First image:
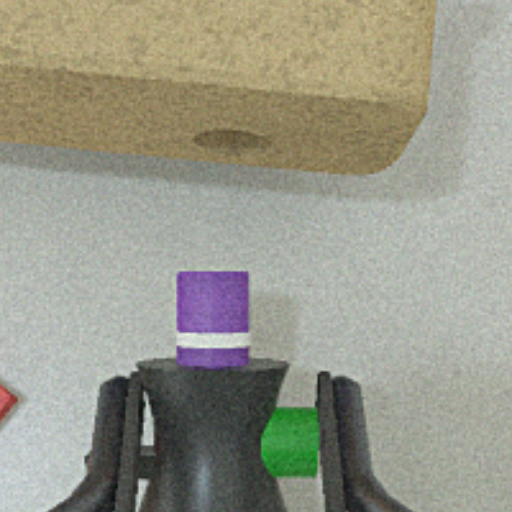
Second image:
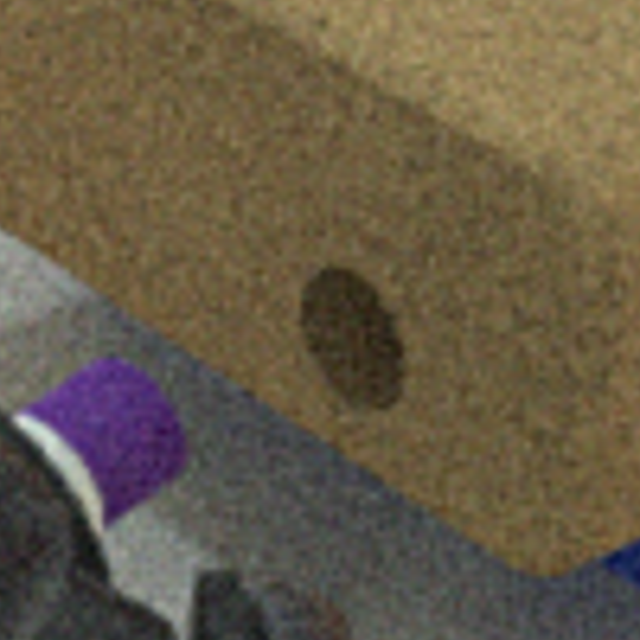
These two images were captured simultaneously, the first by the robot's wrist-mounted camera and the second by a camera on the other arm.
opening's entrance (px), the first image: (234, 143)
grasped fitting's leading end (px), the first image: (213, 271)
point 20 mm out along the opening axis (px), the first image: (220, 291)
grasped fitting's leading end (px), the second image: (139, 416)
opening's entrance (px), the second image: (351, 341)
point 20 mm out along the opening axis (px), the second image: (119, 438)
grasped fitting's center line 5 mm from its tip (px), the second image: (84, 455)
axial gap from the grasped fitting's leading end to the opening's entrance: 17.5 mm
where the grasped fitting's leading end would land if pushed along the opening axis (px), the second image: (340, 332)
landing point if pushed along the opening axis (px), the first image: (225, 142)
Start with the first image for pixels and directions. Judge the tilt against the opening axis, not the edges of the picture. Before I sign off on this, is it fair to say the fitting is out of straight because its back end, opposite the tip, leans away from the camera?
Yes
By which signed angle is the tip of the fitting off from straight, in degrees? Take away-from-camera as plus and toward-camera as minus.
-11°
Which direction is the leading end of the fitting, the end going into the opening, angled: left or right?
left
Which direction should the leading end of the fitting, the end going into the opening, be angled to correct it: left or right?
right
